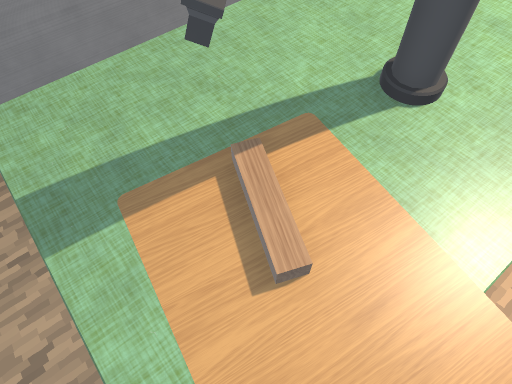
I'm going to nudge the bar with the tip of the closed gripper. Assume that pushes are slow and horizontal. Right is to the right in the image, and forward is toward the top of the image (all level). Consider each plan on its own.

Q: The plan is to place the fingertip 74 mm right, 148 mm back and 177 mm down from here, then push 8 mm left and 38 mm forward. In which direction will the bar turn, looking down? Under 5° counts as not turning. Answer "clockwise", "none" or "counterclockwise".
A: none

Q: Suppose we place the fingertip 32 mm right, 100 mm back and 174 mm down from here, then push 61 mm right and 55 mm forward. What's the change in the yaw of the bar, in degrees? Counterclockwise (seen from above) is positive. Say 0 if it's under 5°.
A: 45

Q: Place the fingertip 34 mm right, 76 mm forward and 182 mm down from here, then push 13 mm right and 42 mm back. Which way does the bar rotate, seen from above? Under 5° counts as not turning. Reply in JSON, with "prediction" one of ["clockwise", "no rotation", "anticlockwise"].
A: {"prediction": "no rotation"}

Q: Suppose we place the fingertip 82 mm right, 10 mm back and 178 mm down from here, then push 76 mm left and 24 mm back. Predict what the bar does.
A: It slides, and turns counterclockwise by about 45° (seen from above).

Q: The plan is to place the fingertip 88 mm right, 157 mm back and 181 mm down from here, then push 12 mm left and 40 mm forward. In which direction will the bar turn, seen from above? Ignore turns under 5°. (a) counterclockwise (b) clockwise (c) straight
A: c

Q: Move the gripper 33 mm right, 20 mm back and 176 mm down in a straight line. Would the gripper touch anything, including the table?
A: Yes.

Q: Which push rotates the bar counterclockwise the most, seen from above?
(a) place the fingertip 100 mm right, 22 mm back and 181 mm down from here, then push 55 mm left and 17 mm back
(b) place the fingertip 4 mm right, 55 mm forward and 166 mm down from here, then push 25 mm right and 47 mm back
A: (a)

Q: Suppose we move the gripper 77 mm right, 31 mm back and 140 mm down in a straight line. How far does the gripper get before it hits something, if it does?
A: All the way

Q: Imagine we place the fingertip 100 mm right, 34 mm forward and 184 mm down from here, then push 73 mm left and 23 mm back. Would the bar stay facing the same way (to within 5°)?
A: No

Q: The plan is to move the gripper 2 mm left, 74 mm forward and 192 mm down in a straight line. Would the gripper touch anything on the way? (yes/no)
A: yes

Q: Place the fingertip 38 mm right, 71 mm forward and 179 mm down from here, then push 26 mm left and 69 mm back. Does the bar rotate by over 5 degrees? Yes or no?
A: Yes

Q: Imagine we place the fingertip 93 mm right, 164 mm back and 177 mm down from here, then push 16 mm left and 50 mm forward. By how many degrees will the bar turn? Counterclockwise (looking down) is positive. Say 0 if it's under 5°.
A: 0

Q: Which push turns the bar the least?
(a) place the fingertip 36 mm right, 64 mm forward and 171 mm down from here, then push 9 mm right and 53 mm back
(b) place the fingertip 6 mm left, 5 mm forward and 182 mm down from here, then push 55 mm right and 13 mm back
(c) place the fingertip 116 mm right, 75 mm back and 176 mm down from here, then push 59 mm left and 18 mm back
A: (a)

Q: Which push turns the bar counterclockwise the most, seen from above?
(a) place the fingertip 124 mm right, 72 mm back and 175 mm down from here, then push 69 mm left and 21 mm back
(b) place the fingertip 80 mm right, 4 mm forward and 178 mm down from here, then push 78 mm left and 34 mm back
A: (b)
